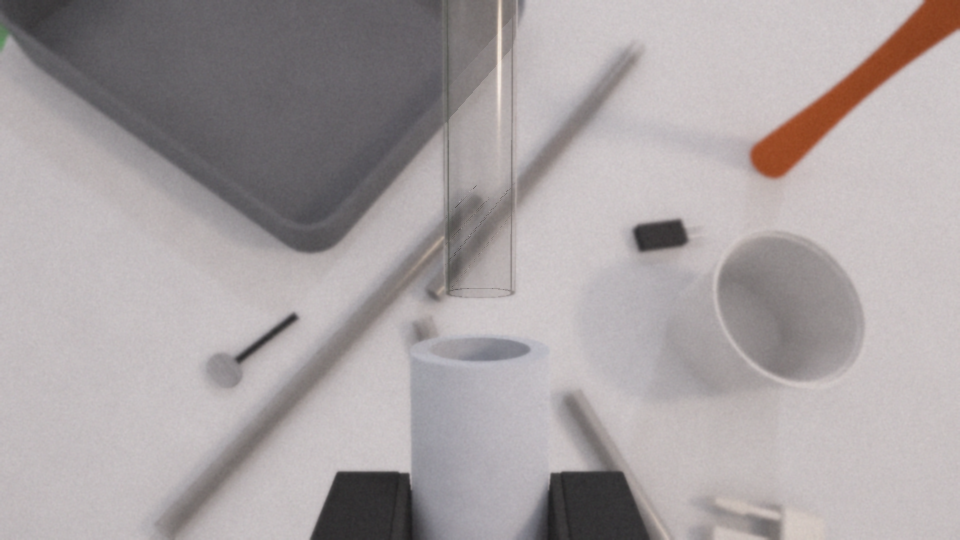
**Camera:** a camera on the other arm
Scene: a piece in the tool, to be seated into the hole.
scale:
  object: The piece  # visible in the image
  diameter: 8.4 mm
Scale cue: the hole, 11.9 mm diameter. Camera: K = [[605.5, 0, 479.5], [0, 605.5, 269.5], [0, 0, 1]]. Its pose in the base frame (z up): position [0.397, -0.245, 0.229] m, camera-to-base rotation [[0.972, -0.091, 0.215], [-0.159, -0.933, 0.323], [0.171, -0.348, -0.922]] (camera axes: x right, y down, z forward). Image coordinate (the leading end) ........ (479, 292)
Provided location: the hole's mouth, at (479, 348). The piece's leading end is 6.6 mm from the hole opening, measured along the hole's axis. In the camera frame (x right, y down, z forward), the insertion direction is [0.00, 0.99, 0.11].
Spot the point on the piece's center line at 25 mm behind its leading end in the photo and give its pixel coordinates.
(479, 72)
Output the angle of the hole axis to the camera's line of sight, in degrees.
77 degrees
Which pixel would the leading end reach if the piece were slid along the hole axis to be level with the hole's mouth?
(479, 348)
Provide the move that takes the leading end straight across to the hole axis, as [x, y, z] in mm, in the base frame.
[0.0, 0.0, 0.0]
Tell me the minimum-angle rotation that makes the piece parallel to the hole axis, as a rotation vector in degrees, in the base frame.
[0, 0, 0]
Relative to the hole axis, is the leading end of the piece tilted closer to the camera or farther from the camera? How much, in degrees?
0 degrees
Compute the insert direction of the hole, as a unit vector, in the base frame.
[-0.07, -0.89, -0.44]
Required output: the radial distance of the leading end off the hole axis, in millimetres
0 mm
